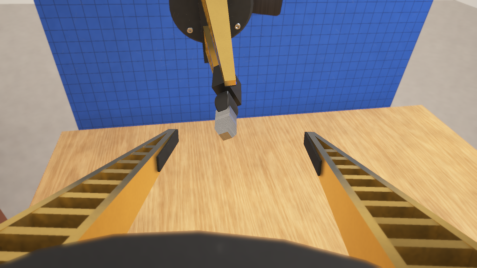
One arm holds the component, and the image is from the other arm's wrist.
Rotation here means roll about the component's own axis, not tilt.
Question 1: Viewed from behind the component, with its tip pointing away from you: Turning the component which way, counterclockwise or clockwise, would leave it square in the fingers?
Counterclockwise
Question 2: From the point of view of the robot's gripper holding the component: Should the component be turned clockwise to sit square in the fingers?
No
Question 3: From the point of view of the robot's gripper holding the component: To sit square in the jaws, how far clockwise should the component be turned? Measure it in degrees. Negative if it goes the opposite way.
-26
